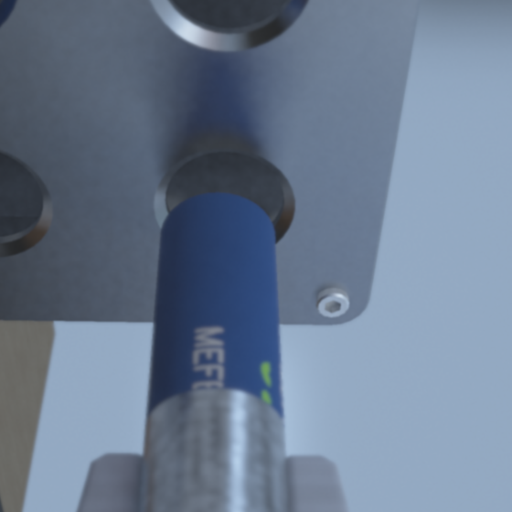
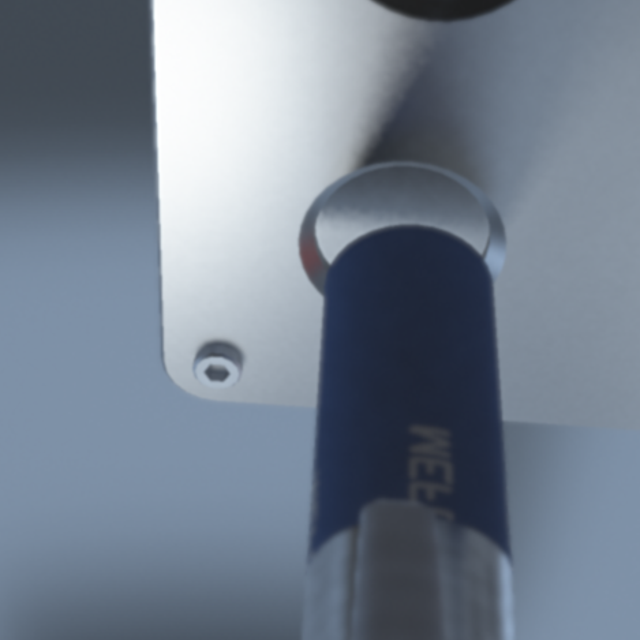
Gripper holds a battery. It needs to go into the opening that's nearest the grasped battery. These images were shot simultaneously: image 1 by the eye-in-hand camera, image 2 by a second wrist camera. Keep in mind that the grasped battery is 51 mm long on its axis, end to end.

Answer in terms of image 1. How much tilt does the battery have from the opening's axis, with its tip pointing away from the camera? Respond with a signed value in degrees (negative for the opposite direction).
0
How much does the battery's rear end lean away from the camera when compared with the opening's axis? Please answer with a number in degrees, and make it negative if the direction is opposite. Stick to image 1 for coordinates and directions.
0
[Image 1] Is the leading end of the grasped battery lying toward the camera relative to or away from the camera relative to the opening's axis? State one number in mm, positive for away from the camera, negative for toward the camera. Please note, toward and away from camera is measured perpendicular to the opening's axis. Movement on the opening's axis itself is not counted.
0
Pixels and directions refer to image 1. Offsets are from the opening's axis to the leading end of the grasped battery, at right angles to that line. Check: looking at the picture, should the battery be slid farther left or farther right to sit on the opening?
Farther right
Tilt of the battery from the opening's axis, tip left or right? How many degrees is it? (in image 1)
0°
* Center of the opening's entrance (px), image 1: (224, 207)
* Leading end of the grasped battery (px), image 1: (217, 236)
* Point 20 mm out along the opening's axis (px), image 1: (224, 314)
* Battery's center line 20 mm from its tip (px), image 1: (216, 352)
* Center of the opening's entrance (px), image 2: (402, 248)
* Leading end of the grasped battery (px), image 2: (409, 288)
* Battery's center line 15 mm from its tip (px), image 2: (409, 414)
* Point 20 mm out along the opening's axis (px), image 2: (401, 407)
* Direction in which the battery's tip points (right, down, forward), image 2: [-0.01, -0.71, 0.71]
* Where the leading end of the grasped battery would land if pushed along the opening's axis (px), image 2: (408, 240)
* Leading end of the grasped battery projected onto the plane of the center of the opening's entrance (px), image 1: (218, 204)
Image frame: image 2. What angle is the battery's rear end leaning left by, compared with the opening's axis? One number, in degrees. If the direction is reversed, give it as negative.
0
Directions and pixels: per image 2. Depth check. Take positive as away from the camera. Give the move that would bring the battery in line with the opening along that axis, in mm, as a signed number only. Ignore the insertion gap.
+1
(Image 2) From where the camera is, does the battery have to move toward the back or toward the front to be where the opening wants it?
back
